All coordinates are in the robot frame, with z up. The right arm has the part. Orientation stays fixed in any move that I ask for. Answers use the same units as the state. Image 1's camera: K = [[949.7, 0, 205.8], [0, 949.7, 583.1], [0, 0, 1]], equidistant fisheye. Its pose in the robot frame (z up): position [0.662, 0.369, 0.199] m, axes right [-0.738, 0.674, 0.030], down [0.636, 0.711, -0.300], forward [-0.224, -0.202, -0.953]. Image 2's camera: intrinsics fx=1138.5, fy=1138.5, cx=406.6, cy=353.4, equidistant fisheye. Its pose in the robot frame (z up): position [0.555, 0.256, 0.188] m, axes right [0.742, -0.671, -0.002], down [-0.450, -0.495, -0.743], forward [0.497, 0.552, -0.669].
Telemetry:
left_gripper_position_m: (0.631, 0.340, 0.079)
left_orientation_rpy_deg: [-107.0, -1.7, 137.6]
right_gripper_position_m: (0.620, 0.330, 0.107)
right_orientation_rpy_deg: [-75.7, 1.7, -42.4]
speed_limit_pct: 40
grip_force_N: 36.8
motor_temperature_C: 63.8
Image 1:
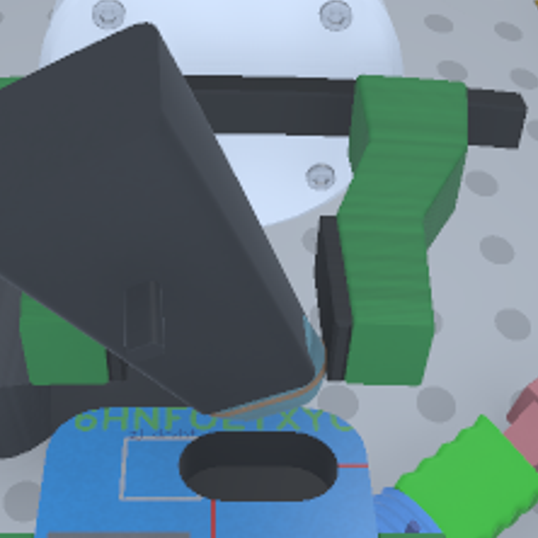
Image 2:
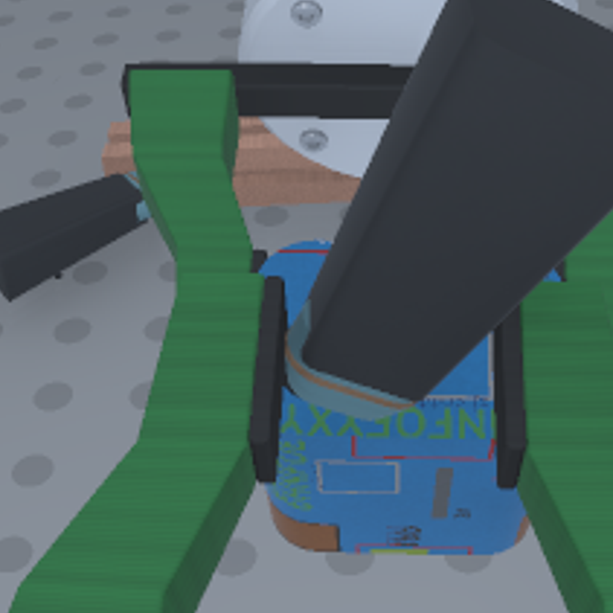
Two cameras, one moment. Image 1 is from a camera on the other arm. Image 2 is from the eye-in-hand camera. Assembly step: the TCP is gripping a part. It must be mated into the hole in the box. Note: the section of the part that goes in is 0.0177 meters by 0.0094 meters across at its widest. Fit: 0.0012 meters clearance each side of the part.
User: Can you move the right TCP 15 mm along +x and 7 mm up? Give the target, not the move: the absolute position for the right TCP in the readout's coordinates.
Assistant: (0.635, 0.330, 0.114)
